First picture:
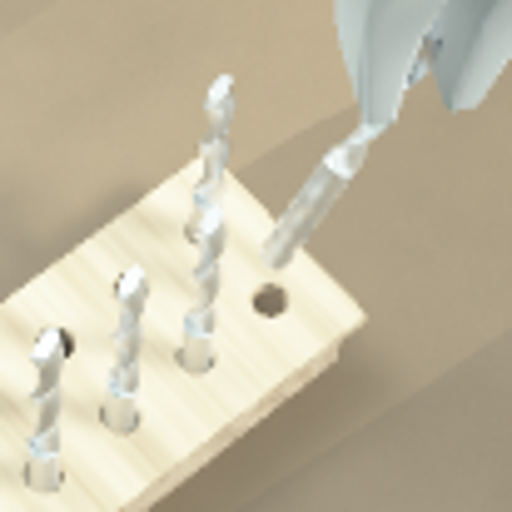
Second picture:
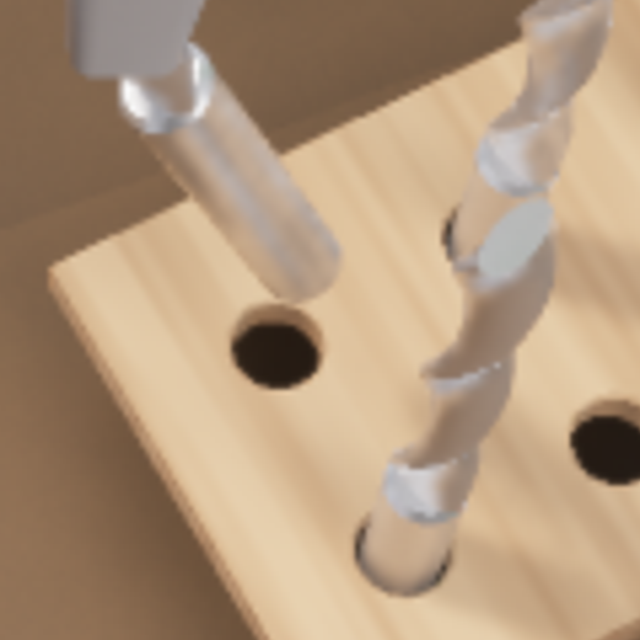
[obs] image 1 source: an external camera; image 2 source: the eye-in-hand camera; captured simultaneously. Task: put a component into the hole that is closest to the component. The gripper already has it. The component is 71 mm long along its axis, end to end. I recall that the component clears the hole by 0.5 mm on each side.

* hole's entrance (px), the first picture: [269, 299]
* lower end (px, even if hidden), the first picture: [272, 258]
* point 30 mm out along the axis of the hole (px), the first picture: [281, 223]
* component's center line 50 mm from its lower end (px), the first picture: [385, 100]
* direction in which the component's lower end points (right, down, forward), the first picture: [-0.33, 0.68, 0.66]
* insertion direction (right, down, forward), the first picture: [0.01, 0.62, 0.78]
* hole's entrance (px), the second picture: [278, 344]
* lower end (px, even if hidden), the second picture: [302, 265]
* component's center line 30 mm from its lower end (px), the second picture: [171, 94]
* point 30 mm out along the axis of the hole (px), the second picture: [316, 162]
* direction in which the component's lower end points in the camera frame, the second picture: [0.30, 0.22, 0.93]
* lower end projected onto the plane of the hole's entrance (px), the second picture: [283, 352]
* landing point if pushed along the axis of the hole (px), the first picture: [267, 297]
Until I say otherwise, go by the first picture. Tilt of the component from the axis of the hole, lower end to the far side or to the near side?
near side
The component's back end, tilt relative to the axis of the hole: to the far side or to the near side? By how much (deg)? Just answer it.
far side, 11.2°
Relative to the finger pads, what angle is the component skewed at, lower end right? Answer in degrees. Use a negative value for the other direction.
-20.8
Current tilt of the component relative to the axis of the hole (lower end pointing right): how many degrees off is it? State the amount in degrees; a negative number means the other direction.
-17.9
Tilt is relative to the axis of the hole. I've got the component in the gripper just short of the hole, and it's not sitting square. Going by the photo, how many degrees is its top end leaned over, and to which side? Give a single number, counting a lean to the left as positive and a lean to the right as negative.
-17.9°
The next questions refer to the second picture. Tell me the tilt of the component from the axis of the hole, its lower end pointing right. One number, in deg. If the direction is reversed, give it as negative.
19.5
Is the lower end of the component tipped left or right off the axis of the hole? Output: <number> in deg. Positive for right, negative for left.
19.5
